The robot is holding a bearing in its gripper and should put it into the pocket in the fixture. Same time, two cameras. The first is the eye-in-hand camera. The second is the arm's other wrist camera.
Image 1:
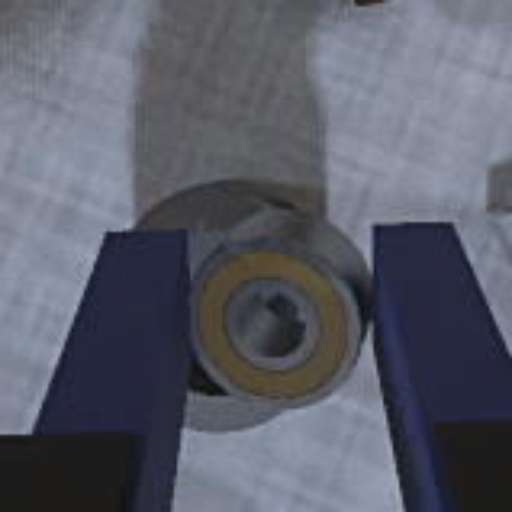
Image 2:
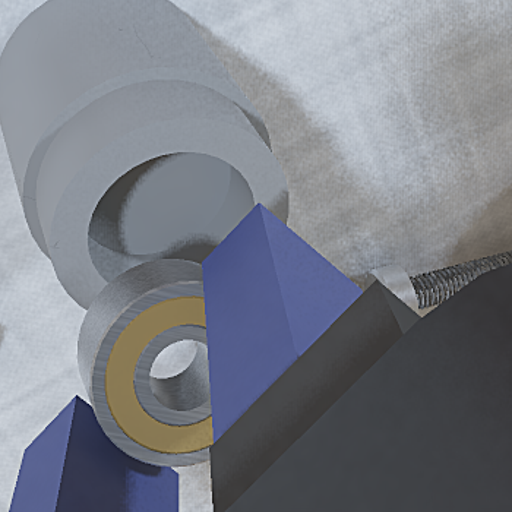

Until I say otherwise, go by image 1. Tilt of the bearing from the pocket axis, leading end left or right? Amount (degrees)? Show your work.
Leading end at (290, 290)
10 mm back along its center line: (274, 319)
If it were straight, that would be at (291, 300)
The difference has a component of 17.3 px left
At about 7.16 px/mm, that's 17.3 / 7.16 = 2.4 mm
Its rear end leans asin(2.4 / 10) = 14° that way, so its leading end points right
=> 14° right
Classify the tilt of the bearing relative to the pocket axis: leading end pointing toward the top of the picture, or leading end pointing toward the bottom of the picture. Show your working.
Leading end at (290, 290)
10 mm back along its center line: (274, 319)
If it were straight, that would be at (291, 300)
The difference has a component of 20.0 px toward the bottom of the picture
At about 7.4 px/mm, that's 20.0 / 7.4 = 2.7 mm
Its rear end leans asin(2.7 / 10) = 16° that way, so its leading end points toward the top of the picture
=> Up
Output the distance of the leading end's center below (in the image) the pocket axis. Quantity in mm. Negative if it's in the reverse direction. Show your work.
Leading end at (290, 290), pocket at (219, 312)
Gap along the axis ≈ 11.9 mm
Pushed straight in, it lands at (289, 281)
Its miss has a component of 31.1 px toward the top of the picture
Scale that way ≈ 6.37 px/mm
Offset = 31.1 / 6.37 = 4.9 mm
=> -4.9
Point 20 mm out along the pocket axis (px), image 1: (210, 334)
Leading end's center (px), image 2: (165, 345)
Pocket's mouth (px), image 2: (173, 227)
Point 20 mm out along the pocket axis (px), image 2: (214, 312)
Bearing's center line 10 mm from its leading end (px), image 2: (182, 371)
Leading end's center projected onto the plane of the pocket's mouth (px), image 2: (144, 294)
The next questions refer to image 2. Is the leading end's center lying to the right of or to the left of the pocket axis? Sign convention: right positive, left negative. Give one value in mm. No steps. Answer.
-8.0
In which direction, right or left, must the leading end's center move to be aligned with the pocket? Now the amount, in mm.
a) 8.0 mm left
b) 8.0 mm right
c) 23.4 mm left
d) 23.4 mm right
b
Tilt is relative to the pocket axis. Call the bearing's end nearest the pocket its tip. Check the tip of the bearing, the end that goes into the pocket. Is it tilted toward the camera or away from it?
Away from it
